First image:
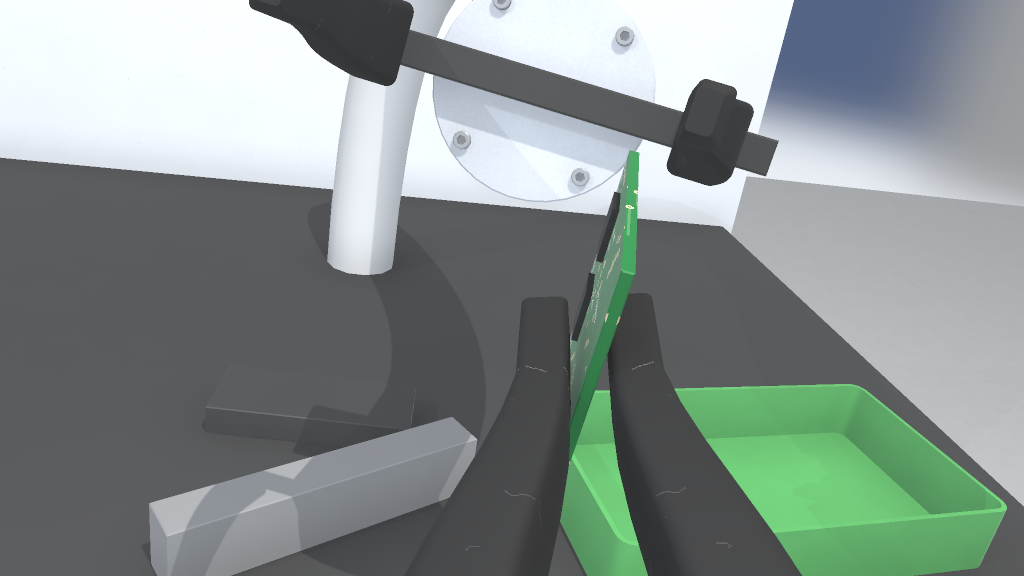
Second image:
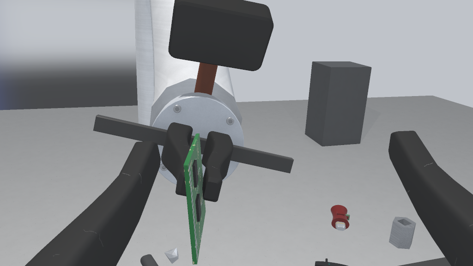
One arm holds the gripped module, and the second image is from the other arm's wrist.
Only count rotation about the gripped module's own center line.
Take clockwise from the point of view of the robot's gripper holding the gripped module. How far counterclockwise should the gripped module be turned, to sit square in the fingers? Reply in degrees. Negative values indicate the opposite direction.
18
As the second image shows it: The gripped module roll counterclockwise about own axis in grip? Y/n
Yes
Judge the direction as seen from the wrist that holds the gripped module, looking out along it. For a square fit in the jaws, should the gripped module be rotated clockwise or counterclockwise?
Counterclockwise
